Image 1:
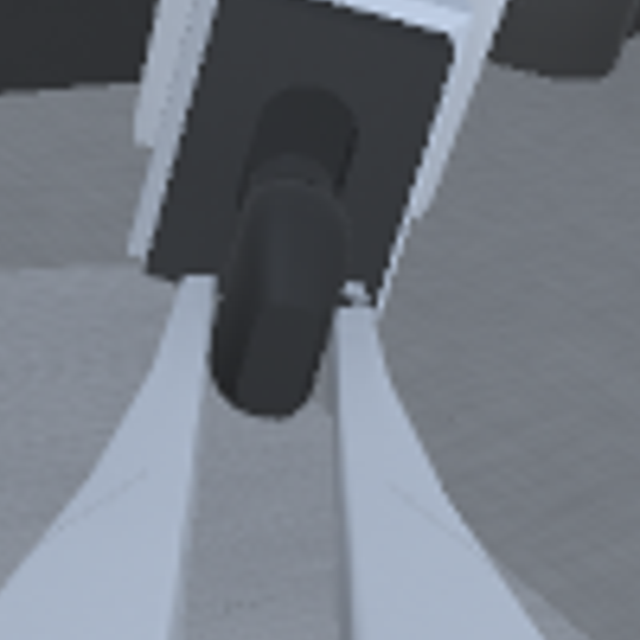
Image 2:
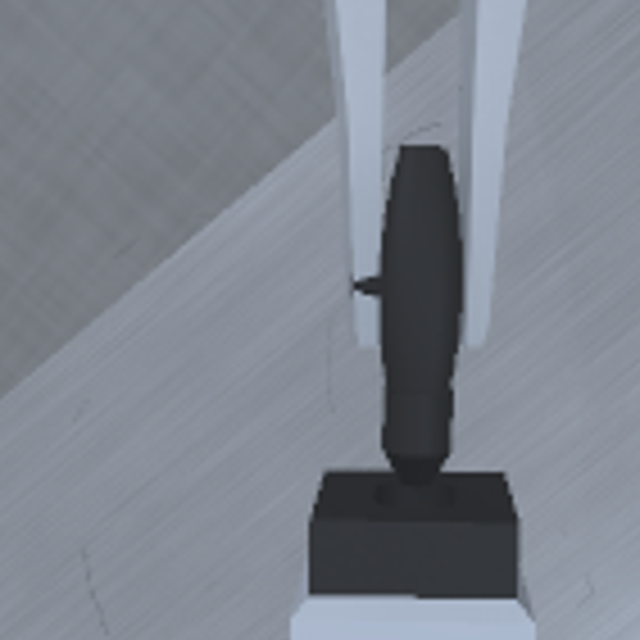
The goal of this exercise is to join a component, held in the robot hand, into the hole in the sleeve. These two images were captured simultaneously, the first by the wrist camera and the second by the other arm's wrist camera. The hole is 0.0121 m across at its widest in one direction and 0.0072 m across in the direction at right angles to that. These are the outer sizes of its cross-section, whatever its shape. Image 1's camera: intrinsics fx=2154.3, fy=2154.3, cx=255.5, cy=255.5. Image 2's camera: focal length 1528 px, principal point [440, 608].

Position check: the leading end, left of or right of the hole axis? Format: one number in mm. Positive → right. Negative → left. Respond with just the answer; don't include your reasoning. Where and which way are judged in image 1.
-1

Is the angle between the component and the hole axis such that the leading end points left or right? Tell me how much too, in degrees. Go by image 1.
Right, 0.1 degrees

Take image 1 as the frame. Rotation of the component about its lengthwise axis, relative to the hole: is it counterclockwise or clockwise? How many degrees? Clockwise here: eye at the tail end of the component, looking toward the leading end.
0.0 degrees

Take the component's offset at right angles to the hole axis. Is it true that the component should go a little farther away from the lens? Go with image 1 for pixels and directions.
No

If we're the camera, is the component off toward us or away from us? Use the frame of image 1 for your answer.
away from us

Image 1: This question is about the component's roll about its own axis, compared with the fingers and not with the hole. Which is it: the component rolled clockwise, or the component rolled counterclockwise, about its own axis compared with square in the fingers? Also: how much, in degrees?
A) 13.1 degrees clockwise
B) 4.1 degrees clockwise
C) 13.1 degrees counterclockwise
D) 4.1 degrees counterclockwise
A
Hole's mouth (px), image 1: [296, 166]
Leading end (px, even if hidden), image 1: [282, 214]
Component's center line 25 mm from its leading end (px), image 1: [278, 339]
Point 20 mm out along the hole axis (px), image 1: [296, 254]
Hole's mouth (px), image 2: [415, 494]
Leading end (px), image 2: [416, 481]
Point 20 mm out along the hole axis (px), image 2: [420, 259]
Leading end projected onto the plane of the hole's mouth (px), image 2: [416, 486]
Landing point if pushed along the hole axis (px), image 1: [282, 212]
